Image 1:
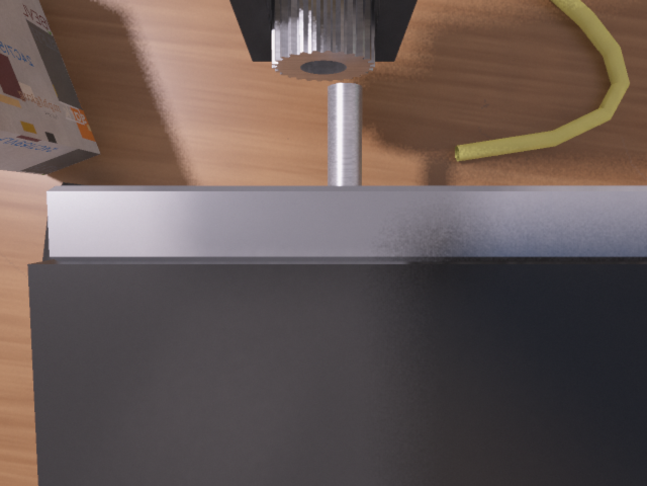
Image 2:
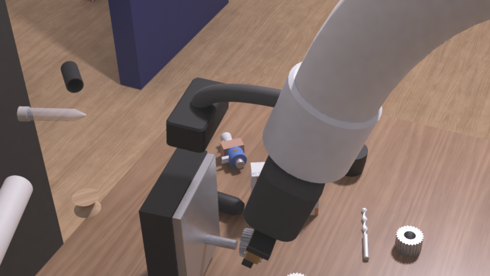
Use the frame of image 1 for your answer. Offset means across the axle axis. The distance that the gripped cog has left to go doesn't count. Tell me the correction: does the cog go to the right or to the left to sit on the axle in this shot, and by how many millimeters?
To the right, 5.3 millimeters
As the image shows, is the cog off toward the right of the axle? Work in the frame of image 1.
No
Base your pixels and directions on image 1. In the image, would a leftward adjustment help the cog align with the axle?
No
